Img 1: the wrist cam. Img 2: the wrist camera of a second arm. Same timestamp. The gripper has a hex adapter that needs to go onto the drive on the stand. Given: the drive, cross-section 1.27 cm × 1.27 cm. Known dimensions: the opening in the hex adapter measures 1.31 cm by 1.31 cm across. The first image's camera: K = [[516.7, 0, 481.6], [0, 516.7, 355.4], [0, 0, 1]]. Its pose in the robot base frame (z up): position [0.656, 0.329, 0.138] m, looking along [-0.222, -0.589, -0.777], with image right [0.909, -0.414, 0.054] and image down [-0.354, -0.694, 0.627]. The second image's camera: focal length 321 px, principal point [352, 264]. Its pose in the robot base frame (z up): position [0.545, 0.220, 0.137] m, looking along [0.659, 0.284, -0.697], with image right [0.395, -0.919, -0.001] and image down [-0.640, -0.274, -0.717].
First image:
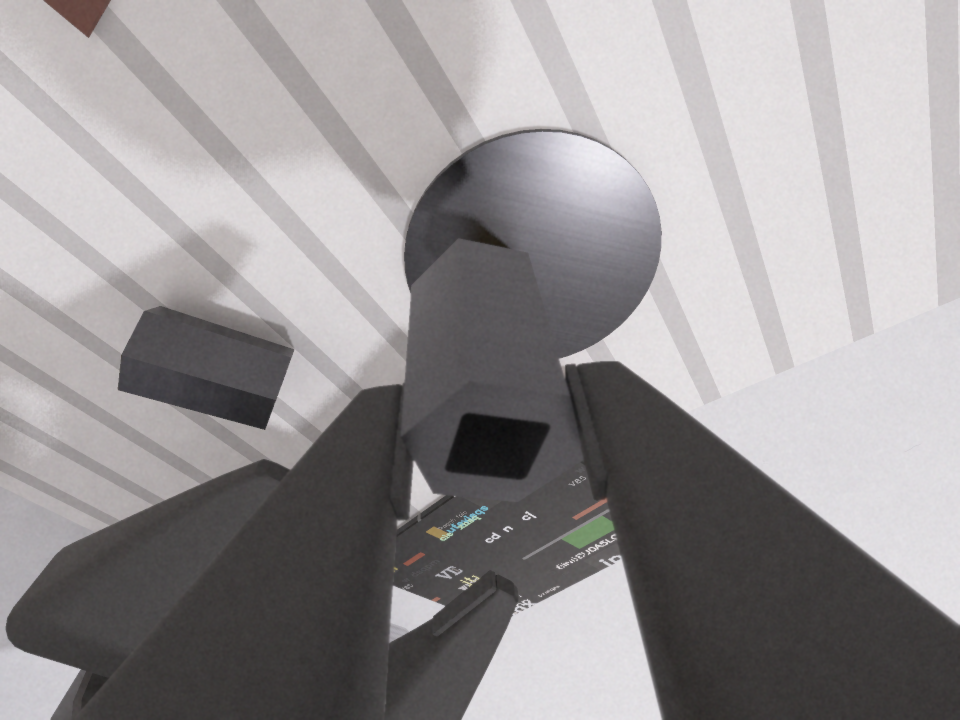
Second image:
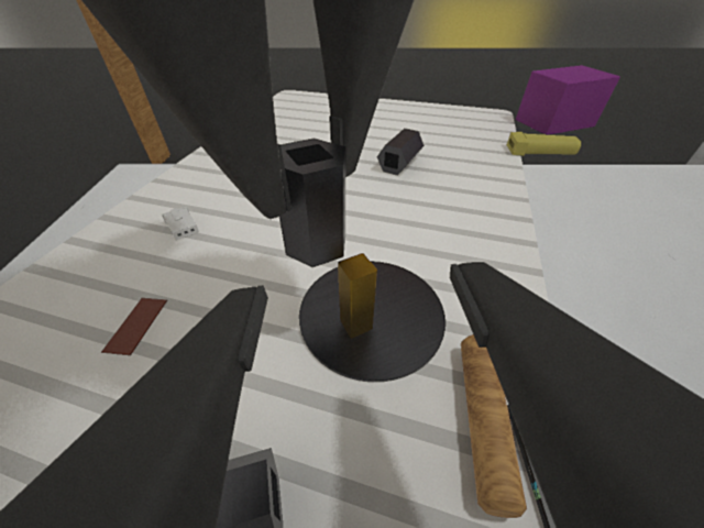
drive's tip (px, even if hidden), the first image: [505, 356]
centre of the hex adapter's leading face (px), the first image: [478, 296]
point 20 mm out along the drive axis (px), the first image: [514, 417]
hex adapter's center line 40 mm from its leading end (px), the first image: [495, 442]
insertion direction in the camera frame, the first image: [-0.05, -0.63, 0.78]
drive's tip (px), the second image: [357, 266]
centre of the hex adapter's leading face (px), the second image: [316, 245]
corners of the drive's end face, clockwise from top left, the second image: [336, 261], [363, 252], [378, 270], [350, 281]
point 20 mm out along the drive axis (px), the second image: [357, 227]
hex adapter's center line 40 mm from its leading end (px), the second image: [309, 157]
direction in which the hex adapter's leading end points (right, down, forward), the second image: [-0.01, 0.72, 0.69]
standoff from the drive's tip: 3 mm
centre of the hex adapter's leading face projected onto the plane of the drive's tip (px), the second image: [317, 251]
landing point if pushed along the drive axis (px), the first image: [477, 289]

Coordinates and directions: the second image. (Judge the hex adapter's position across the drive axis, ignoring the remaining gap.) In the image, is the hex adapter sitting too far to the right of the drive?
No

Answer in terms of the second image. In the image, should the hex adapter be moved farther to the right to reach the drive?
Yes

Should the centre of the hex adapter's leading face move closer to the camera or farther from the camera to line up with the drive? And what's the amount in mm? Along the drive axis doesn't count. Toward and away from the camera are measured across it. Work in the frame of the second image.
closer, 11 mm

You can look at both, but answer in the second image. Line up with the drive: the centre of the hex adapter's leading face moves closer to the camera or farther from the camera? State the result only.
closer

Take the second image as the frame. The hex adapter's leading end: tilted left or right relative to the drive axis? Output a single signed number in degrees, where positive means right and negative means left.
-1

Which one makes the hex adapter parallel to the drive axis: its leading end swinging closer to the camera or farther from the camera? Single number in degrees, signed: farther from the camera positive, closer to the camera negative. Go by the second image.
0

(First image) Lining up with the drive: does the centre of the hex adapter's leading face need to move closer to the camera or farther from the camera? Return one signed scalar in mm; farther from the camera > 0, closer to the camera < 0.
19

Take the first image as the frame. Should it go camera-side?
No.
